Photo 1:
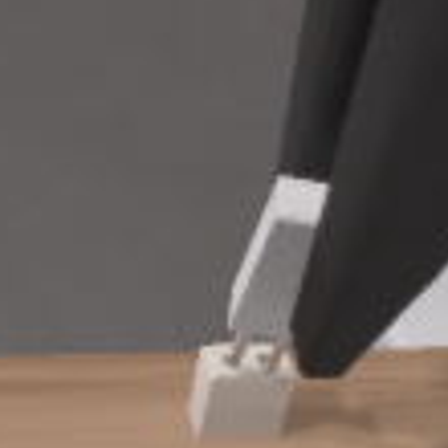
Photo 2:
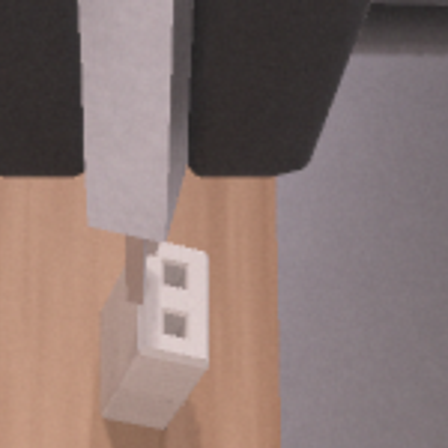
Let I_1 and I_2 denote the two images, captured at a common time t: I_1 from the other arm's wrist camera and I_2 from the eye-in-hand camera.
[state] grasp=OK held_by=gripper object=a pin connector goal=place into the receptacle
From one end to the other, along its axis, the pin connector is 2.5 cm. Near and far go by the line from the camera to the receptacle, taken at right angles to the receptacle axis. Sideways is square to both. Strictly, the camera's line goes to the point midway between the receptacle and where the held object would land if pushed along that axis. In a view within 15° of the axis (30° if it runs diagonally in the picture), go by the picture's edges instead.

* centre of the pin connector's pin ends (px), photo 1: (251, 366)
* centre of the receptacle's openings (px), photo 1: (248, 357)
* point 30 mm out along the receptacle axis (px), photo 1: (315, 75)
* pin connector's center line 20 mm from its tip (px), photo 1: (308, 240)
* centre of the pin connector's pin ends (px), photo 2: (143, 271)
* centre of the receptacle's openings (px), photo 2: (176, 298)
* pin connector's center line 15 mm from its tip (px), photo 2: (144, 77)
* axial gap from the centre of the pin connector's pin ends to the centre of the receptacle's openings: 1.0 mm
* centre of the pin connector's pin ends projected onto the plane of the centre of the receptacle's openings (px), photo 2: (137, 281)
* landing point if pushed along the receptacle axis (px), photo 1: (249, 374)
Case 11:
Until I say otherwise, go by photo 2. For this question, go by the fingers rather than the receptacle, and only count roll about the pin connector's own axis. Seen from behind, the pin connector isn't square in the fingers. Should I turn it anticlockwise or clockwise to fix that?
anticlockwise
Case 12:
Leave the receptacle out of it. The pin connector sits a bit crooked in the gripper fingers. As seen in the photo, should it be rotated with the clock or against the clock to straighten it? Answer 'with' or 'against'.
against
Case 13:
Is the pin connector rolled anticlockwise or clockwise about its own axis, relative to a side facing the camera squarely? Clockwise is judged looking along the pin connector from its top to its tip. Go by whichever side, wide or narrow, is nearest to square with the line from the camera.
clockwise
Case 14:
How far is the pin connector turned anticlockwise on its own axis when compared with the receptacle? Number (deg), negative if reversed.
-14
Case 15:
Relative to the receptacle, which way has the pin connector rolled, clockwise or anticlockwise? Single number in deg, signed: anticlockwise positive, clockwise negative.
-14
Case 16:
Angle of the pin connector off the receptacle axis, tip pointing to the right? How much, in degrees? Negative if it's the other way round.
+18
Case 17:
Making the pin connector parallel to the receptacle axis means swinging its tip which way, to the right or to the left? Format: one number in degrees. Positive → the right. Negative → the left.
-18
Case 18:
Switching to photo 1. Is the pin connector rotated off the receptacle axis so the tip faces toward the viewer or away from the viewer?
away
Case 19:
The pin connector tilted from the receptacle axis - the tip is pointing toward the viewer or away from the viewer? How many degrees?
away, 19°
